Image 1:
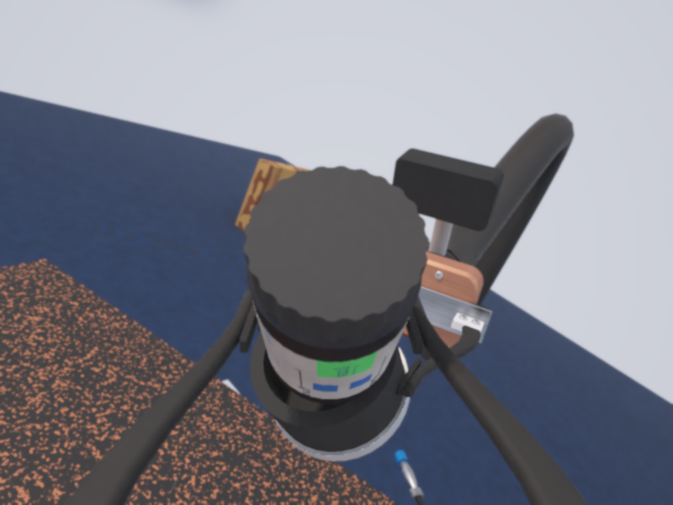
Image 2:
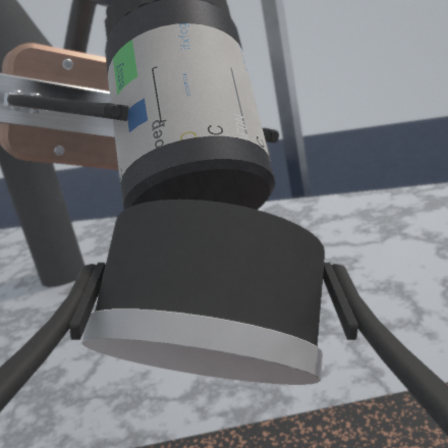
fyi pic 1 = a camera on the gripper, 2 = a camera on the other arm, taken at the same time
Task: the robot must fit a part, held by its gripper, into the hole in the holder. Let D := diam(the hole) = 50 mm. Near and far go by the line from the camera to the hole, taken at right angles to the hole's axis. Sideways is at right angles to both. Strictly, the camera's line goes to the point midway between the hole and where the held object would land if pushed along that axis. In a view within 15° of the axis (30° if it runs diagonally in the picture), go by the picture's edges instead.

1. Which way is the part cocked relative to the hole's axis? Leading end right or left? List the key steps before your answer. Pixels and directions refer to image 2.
Leading end at (201, 204)
50 mm back along its center line: (177, 73)
If it were straight, that would be at (224, 69)
The difference has a component of 46.5 px left
At about 2.96 px/mm, that's 46.5 / 2.96 = 15.7 mm
Its tail end leans asin(15.7 / 50) = 18° that way, so its leading end points right
So: Right

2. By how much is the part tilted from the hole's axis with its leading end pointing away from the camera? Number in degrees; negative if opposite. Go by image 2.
-3
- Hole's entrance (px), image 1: (321, 350)
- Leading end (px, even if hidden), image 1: (329, 342)
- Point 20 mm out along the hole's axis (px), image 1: (307, 324)
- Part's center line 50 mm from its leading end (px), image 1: (333, 280)
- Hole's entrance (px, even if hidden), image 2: (218, 243)
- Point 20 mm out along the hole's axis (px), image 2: (228, 182)
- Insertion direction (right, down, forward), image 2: [-0.15, 0.92, -0.35]
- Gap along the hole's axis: 11.5 mm
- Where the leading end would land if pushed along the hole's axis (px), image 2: (195, 239)
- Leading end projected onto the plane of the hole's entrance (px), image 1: (336, 356)

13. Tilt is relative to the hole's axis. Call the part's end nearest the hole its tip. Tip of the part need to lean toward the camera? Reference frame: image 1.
Yes

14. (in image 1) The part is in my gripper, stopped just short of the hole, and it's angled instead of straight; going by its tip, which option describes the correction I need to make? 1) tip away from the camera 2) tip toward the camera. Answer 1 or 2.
2

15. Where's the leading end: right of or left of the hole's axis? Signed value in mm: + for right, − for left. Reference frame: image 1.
4.3

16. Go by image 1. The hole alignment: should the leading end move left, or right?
Left
